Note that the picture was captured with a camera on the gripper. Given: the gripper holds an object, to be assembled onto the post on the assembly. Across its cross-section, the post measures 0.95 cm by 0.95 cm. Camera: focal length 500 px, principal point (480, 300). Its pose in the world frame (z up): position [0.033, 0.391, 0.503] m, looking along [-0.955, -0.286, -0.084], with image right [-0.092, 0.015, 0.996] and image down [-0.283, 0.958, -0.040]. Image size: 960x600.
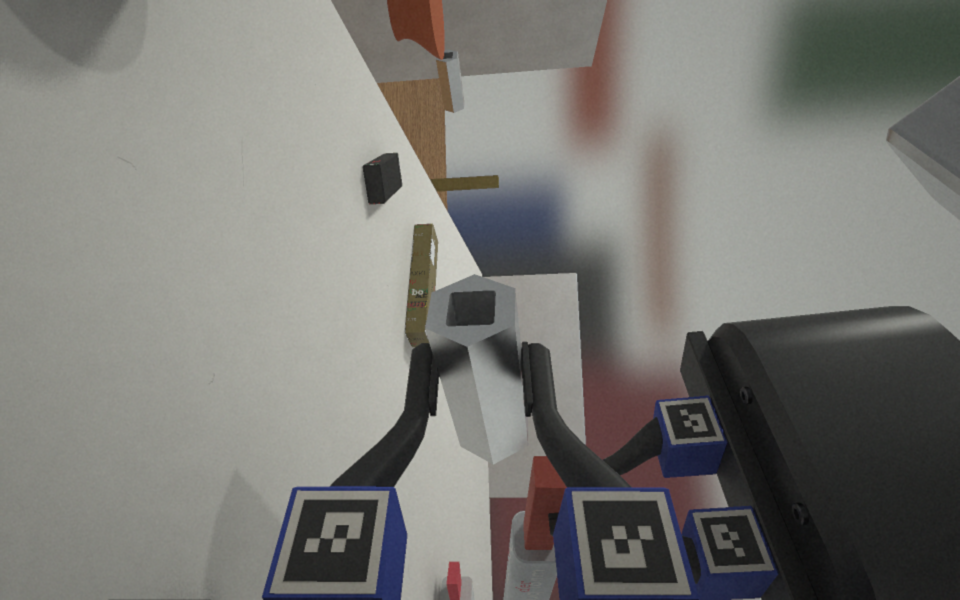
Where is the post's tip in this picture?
(551, 471)

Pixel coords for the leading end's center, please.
(494, 429)

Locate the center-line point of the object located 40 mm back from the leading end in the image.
(475, 331)

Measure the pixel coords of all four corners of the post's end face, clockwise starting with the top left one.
(532, 455), (565, 455), (570, 487), (535, 487)

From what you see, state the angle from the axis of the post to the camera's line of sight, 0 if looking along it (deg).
27.9°

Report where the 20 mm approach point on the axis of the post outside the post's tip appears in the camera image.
(558, 433)

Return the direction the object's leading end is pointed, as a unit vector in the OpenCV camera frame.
[0.12, 0.71, 0.70]

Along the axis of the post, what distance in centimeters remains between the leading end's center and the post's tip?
1.3 cm

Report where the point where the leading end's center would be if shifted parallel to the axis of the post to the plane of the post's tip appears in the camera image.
(493, 452)

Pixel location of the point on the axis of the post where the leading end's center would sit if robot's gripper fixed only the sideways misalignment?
(555, 448)

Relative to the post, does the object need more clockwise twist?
No.

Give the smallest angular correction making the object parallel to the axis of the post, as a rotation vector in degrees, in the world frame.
[-3, -6, -1]

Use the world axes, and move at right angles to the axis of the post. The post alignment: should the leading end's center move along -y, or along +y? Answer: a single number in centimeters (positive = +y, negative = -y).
0.5

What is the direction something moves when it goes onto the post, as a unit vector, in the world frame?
[-0.87, 0.49, -0.09]

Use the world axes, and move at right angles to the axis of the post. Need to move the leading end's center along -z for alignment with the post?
no

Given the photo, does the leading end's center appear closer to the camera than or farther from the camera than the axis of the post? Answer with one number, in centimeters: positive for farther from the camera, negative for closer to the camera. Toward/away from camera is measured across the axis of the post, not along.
0.3

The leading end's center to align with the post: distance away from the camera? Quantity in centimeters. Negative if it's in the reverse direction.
-0.3

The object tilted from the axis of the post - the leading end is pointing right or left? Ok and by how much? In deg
right, 6.9°

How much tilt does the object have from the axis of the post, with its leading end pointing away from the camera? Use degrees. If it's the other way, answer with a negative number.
1.6
